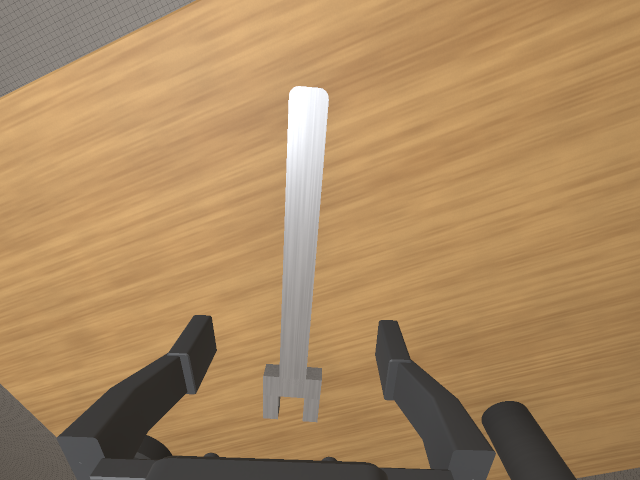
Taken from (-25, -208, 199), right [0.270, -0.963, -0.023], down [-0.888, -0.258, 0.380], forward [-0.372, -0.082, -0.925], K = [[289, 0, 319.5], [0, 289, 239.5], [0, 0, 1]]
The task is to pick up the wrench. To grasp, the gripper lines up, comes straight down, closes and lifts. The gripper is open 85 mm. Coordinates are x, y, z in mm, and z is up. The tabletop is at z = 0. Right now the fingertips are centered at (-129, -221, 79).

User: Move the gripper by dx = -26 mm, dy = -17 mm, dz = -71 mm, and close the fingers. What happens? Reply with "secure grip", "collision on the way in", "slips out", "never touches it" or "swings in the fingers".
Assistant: secure grip

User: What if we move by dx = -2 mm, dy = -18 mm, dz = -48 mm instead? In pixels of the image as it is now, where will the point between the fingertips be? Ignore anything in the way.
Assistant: (328, 295)

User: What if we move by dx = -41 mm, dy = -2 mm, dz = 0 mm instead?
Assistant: (281, 390)

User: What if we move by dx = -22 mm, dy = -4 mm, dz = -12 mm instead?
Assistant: (295, 352)
